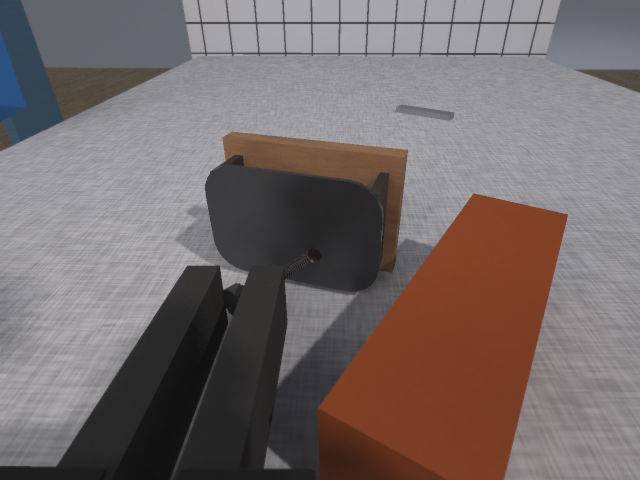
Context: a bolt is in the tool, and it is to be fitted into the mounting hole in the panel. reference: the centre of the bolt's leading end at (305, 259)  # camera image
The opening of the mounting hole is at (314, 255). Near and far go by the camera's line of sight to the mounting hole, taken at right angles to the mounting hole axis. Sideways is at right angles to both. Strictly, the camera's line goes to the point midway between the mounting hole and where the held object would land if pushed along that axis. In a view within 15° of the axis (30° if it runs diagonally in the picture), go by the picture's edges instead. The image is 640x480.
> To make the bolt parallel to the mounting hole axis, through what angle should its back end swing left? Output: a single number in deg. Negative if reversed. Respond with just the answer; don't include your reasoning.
-20
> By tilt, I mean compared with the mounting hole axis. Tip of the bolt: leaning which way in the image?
Right
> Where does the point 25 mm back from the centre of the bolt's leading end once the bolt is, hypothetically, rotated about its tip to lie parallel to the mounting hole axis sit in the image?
(273, 308)
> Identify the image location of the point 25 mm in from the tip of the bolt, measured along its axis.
(246, 296)
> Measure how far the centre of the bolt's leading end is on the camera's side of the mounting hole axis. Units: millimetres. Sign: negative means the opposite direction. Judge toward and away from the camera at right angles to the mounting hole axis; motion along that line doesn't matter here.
-1.2
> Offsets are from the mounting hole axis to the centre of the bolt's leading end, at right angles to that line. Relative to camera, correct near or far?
Near
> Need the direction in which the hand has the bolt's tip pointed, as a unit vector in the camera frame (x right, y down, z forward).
[0.64, -0.40, 0.66]
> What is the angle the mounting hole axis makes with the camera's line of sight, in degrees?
39°
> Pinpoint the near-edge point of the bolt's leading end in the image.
(307, 255)
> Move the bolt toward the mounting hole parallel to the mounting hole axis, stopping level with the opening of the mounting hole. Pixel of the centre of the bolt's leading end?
(308, 255)
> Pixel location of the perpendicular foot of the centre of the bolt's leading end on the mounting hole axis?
(311, 259)
